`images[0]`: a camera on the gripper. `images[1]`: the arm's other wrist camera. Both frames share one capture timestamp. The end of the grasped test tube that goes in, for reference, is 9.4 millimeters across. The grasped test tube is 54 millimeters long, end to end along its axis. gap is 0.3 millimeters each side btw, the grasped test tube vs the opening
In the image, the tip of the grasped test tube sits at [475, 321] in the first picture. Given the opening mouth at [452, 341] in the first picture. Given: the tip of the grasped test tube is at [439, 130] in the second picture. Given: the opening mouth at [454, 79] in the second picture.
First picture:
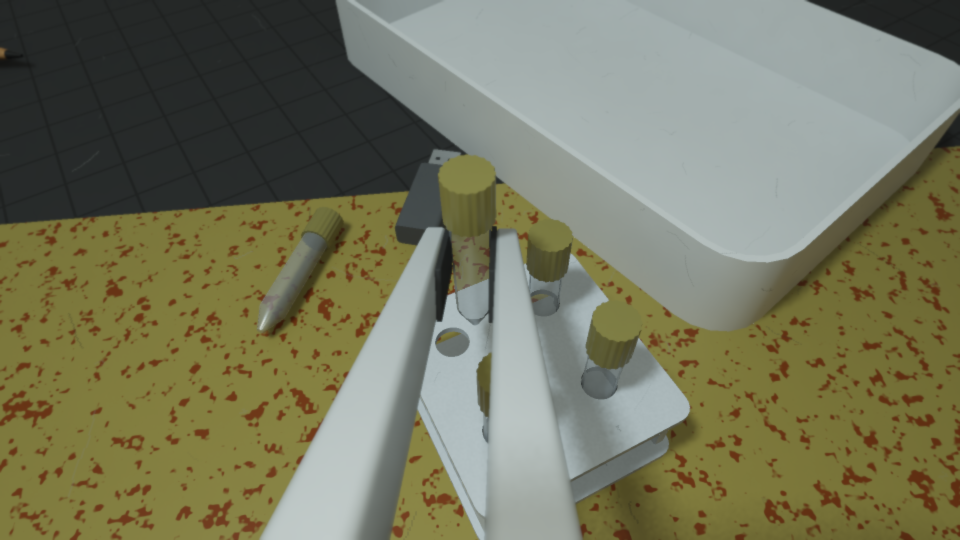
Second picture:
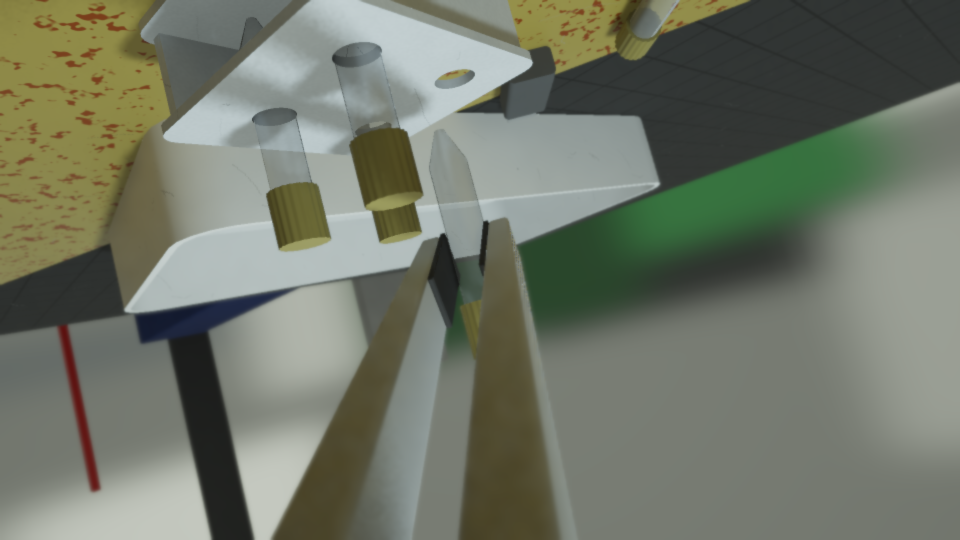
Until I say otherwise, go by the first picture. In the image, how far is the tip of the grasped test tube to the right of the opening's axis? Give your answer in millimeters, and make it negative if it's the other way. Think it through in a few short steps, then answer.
Tip at [475, 321], opening at [452, 341]
Gap along the axis ≈ 10.8 mm
Pushed straight in, it lands at [476, 342]
Its miss has a component of 23.5 px to the right
Scale that way ≈ 3.48 px/mm
Offset = 23.5 / 3.48 = 6.8 mm
So: 6.8
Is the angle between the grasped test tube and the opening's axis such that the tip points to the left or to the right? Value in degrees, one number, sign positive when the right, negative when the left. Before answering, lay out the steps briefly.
Tip at [475, 321]
50 mm back along its center line: [467, 189]
If it were straight, that would be at [469, 187]
The difference has a component of 1.5 px to the left
At about 4.82 px/mm, that's 1.5 / 4.82 = 0.3 mm
Its back end leans asin(0.3 / 50) = 0° that way
So: 0
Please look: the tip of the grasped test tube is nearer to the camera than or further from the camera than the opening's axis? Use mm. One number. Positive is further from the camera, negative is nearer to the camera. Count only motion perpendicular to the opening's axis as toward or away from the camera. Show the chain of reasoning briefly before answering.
The first picture: tip at [475, 321], opening at [452, 341]
The second picture: tip at [439, 130], opening at [454, 79]
Let g be the gap along the axis, d the offset away from the first picture's camera, and s the offset to the right in the first picture
s ≈ 6.8 mm
In the first picture it looks 4.7 mm out along the axis: 0.53 g + 0.85 d - 0.03 s = 4.7
In the second picture it looks 10.3 mm out along the axis: 0.92 g + 0.37 d + 0.09 s = 10.3
Solving: g = 11.0 mm, d = -1.1 mm
So: -1.1
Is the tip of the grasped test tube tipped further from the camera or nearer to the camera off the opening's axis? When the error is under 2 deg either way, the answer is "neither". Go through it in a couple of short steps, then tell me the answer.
Tip at [475, 321]
50 mm back along its center line: [467, 189]
If it were straight, that would be at [469, 187]
The difference has a component of 2.0 px nearer to the camera
At about 3.35 px/mm, that's 2.0 / 3.35 = 0.6 mm
Its back end leans asin(0.6 / 50) = 1° that way, so its tip points further from the camera
So: neither
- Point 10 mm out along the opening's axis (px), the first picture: [450, 322]
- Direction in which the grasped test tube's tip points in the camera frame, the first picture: [0.02, 0.62, 0.79]
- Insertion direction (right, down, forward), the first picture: [0.02, 0.63, 0.78]
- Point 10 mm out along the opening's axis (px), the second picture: [465, 118]
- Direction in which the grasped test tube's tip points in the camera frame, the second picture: [-0.26, -0.96, 0.09]
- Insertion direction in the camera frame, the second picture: [-0.25, -0.96, 0.08]
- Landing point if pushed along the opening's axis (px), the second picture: [427, 88]
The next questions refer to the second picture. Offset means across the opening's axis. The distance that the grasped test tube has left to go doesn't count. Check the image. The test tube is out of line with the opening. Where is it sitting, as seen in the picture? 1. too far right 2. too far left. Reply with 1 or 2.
2
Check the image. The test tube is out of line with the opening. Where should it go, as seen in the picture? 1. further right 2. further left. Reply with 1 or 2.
1
